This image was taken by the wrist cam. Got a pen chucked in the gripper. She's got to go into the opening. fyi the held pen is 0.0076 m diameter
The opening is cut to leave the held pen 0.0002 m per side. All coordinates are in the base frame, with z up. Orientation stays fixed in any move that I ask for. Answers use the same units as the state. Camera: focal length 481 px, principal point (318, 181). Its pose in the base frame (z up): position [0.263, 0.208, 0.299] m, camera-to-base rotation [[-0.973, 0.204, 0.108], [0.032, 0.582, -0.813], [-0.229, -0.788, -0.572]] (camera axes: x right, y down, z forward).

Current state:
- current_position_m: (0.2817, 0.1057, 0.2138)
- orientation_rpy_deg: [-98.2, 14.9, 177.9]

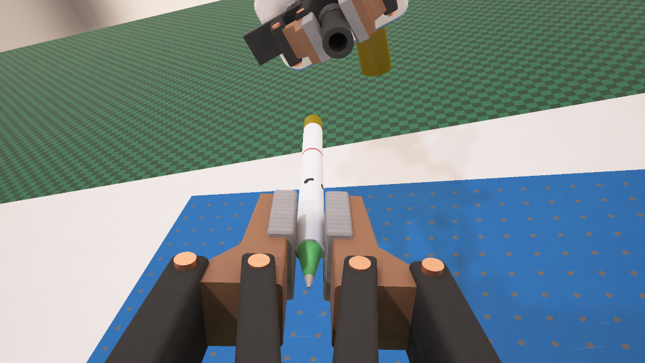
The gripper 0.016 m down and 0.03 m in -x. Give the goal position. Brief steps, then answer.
Now at (0.2817, 0.1057, 0.2138)
Move by (-0.0300, 0.0000, -0.0160)
x: 0.2817 - 0.0300 = 0.2517
y: 0.1057 + 0.0000 = 0.1057
z: 0.2138 - 0.0160 = 0.1978
Answer: (0.2517, 0.1057, 0.1978)

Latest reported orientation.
[-98.2, 14.9, 177.9]
